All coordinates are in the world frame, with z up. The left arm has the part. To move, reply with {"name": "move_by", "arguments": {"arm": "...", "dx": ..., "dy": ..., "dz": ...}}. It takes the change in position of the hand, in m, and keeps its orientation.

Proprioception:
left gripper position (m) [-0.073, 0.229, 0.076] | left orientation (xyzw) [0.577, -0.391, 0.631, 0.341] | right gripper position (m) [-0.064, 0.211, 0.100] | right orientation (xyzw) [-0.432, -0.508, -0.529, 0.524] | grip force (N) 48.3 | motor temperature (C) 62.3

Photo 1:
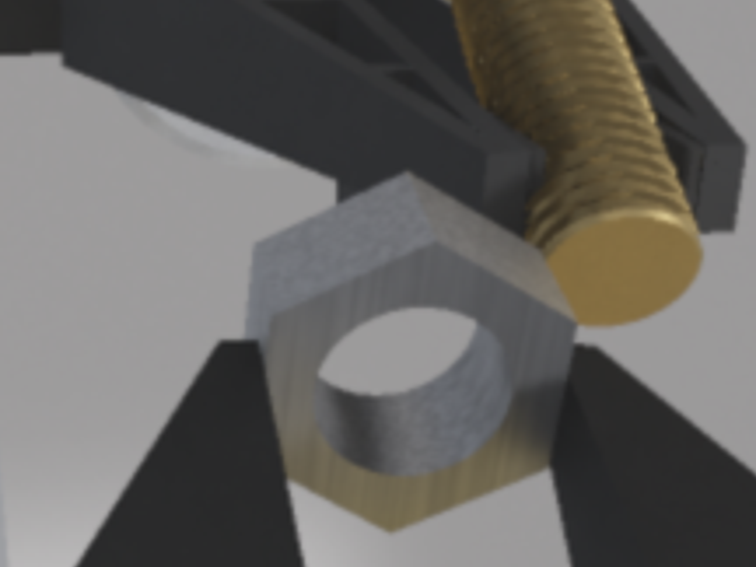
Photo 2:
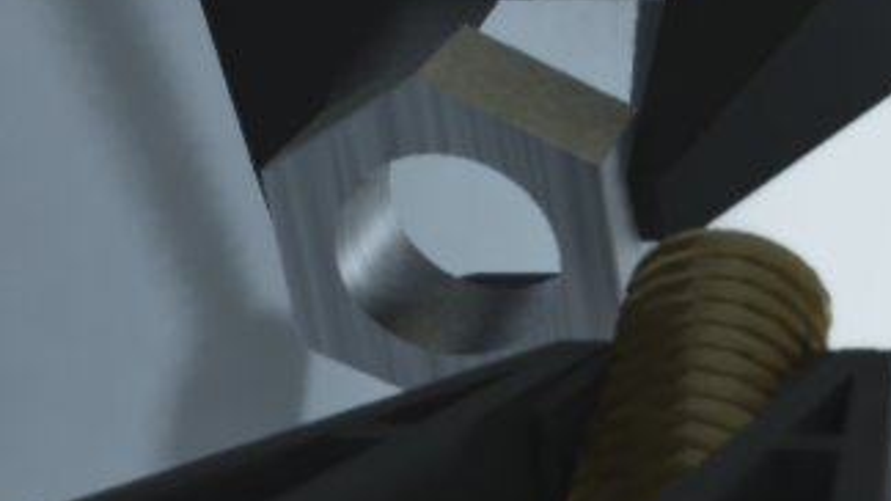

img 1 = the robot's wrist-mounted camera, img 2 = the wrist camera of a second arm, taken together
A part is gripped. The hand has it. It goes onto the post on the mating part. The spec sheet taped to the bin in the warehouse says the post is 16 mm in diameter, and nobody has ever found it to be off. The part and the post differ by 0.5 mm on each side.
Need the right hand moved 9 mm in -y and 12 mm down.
{"name": "move_by", "arguments": {"arm": "right", "dx": 0.000, "dy": -0.009, "dz": -0.012}}
